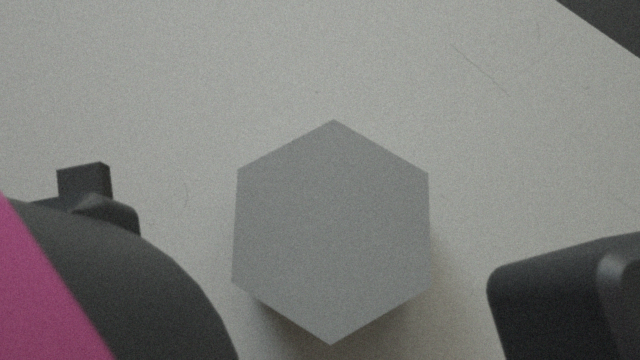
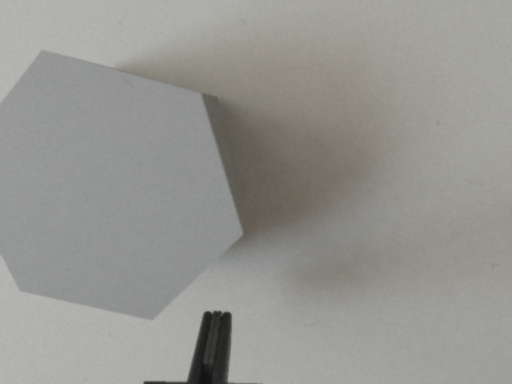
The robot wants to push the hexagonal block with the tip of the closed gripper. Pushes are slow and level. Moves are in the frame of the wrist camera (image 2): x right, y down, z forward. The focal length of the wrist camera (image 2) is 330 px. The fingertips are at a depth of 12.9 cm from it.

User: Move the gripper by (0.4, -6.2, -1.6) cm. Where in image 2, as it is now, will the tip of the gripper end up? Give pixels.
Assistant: (224, 166)

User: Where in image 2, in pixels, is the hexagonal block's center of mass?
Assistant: (129, 183)

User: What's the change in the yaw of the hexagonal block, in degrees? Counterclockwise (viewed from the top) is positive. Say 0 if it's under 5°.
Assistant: 29

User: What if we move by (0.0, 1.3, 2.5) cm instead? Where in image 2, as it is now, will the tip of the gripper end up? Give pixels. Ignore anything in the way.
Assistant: (223, 333)

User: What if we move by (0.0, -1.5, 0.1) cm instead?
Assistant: (217, 287)
